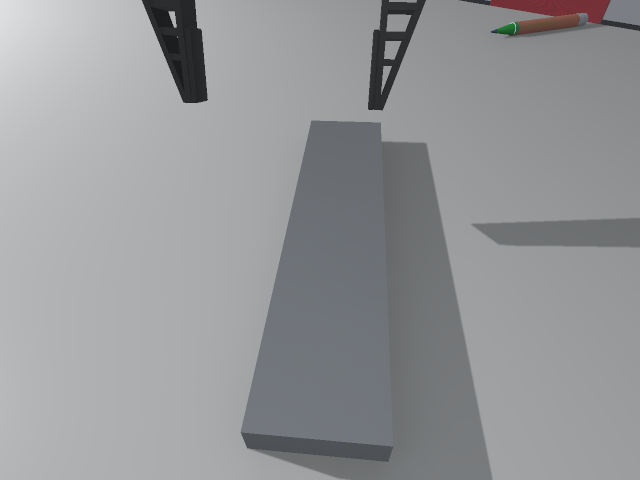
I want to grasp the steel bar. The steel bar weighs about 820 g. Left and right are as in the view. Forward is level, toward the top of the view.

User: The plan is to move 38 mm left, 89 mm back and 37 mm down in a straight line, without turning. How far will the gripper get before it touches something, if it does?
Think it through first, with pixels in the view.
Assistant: Path of the gripper's tip: (283, 105) to (152, 344)
Height above the table: 58 mm to 21 mm
Nothing is in the way.
Answer: All the way
